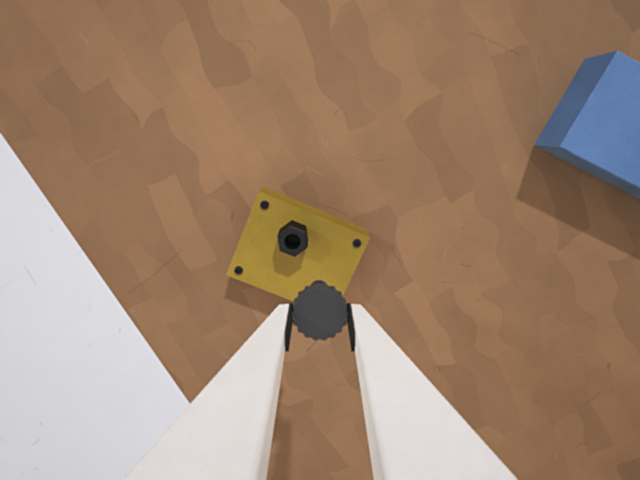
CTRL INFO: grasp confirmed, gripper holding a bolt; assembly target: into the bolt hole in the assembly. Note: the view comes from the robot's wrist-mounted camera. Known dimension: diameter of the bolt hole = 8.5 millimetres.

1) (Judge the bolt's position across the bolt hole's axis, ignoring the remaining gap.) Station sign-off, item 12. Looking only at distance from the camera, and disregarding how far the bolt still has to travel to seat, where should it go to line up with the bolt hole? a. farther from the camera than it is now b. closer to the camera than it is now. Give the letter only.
b
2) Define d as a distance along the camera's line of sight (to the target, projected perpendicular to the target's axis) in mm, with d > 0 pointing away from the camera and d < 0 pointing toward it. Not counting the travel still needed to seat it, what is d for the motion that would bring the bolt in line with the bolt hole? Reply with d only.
-3.6
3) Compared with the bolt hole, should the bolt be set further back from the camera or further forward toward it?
Further forward
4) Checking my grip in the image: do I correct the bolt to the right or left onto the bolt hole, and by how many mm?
Left, 14.2 mm
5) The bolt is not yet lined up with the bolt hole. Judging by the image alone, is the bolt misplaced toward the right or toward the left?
Toward the right
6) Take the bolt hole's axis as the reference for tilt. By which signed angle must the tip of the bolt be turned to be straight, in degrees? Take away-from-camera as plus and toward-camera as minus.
-1.9°
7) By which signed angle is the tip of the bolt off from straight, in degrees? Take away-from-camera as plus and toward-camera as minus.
+1.9°
